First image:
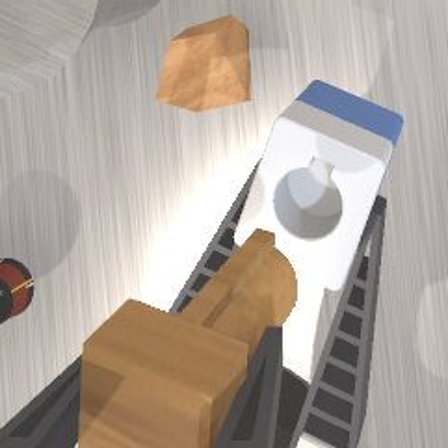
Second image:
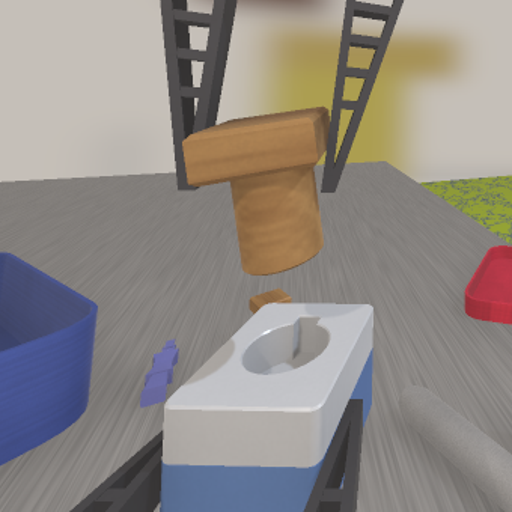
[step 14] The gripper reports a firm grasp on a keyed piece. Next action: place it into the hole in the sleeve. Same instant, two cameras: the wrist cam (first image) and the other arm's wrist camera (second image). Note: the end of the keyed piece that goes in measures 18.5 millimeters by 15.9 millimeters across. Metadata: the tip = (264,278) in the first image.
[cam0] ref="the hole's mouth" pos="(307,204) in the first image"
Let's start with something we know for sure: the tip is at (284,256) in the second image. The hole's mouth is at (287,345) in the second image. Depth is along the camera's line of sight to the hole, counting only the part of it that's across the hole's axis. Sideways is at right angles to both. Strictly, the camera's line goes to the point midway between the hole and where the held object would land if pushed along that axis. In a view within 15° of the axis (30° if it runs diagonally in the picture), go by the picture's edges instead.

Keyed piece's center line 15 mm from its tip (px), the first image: (211,349)
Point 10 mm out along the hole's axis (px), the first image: (289,233)
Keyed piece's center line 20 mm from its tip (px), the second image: (272,165)
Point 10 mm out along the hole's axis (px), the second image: (288,298)
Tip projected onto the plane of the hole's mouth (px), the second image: (282,352)
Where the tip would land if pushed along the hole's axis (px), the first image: (304,213)
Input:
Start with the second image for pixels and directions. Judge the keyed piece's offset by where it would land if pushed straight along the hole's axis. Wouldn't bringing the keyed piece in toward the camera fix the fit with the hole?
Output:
No
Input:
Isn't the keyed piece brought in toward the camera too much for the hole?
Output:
Yes
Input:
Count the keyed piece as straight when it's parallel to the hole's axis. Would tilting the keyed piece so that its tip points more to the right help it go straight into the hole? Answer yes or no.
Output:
no
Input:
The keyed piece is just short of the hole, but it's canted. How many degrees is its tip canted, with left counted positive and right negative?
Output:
-8°
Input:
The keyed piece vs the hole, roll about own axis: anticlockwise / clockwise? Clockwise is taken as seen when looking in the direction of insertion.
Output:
Anticlockwise
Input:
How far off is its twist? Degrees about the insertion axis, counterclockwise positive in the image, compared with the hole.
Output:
+15
